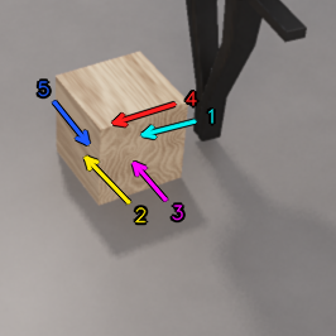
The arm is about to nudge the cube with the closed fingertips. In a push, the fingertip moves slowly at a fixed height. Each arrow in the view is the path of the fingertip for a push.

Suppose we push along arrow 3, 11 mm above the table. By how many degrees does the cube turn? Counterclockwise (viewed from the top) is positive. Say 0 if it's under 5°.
0
